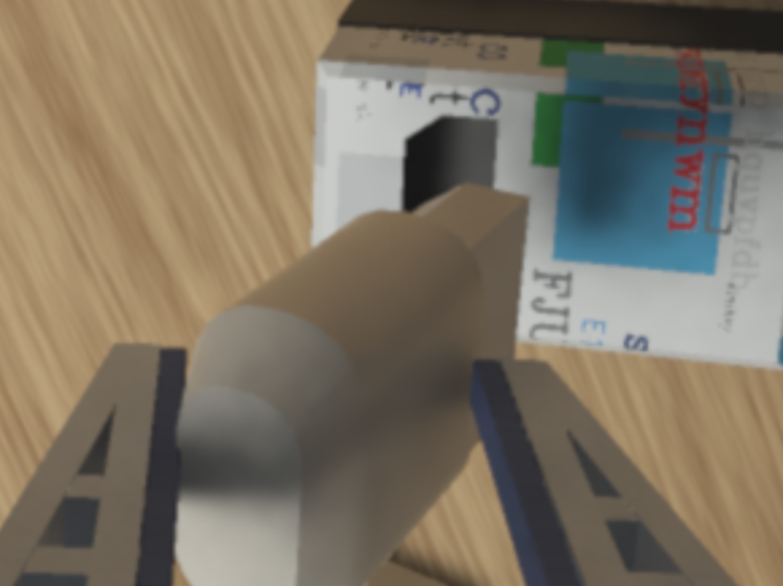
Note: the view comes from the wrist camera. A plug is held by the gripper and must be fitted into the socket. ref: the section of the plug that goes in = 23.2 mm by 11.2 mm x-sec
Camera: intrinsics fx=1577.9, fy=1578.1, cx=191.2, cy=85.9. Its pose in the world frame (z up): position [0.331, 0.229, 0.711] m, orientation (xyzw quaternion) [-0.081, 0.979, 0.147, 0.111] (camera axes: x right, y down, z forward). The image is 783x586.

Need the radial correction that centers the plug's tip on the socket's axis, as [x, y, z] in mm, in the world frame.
[4.7, 4.7, 0.0]
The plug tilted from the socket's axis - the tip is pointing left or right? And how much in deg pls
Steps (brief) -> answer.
Tip at (468, 289)
30 mm back along its center line: (339, 408)
If it were straight, that would be at (441, 427)
The difference has a component of 104.1 px left
At about 11.78 px/mm, that's 104.1 / 11.78 = 8.8 mm
Its rear end leans asin(8.8 / 30) = 17° that way, so its tip points right
So: 17 deg right
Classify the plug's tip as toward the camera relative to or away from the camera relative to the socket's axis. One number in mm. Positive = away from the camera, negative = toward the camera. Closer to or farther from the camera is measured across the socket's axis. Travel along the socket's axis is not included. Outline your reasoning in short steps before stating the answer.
Tip at (468, 289), socket at (446, 204)
Gap along the axis ≈ 35.6 mm
Pushed straight in, it lands at (490, 177)
Its miss has a component of 36.8 px toward the camera
Scale that way ≈ 7.55 px/mm
Offset = 36.8 / 7.55 = 4.9 mm
So: -4.9
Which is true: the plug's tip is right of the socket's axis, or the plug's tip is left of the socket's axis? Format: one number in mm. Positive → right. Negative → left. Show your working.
Tip at (468, 289), socket at (446, 204)
Gap along the axis ≈ 35.6 mm
Pushed straight in, it lands at (490, 177)
Its miss has a component of 36.9 px right
Scale that way ≈ 8.17 px/mm
Offset = 36.9 / 8.17 = 4.5 mm
So: +4.5
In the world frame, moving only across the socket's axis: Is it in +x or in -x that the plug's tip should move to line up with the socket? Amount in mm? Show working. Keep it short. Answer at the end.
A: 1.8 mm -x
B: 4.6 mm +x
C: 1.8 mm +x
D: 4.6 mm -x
Move right ≈ -4.5 mm, along [-1.00, 0.03, 0.00]
Move away from the camera ≈ 4.9 mm, along [0.03, 1.00, 0.00]
x: -4.5 × -1.0 + 4.9 × 0.03 = 4.6 mm
So: B
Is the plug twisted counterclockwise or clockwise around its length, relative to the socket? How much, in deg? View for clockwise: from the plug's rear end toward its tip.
1 deg clockwise
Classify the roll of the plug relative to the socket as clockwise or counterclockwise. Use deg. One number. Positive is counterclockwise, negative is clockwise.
-1
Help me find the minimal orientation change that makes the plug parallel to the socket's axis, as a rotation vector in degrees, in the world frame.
[2, -17, 0]
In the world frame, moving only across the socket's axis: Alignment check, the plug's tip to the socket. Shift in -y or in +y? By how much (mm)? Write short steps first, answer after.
Move right ≈ -4.5 mm, along [-1.00, 0.03, 0.00]
Move away from the camera ≈ 4.9 mm, along [0.03, 1.00, 0.00]
y: -4.5 × 0.03 + 4.9 × 1.0 = 4.8 mm
So: 4.8 mm +y
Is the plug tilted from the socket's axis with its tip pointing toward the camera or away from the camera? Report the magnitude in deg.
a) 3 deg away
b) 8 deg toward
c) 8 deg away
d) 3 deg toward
d
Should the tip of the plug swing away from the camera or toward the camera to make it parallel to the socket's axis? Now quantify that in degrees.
3 deg away
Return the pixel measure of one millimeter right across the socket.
8.1
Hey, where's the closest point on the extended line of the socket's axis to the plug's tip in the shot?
(416, 320)
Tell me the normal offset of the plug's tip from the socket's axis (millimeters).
6.6
